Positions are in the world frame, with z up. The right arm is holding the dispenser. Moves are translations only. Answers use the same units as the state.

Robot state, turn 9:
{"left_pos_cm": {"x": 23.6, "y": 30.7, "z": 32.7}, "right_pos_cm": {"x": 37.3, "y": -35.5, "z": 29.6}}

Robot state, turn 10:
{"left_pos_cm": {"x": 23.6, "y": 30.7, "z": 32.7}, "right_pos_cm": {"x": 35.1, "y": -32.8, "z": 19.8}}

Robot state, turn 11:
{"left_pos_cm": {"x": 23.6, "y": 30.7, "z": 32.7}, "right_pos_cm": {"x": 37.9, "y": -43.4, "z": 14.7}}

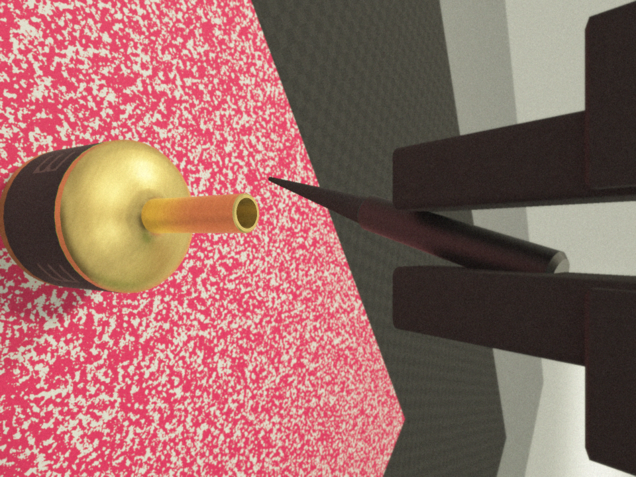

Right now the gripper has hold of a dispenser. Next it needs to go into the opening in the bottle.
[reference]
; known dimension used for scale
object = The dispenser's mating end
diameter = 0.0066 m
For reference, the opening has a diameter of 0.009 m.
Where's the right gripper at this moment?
{"x": 37.9, "y": -43.4, "z": 14.7}

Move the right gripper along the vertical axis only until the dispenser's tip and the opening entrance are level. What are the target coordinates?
{"x": 37.9, "y": -43.4, "z": 14.0}
